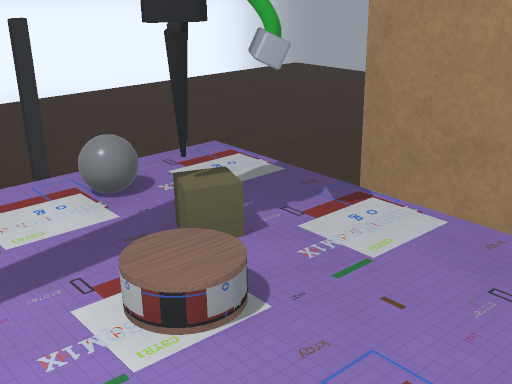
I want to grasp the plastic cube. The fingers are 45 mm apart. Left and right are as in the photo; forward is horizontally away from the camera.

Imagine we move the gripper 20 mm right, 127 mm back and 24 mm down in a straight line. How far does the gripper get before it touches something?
All the way
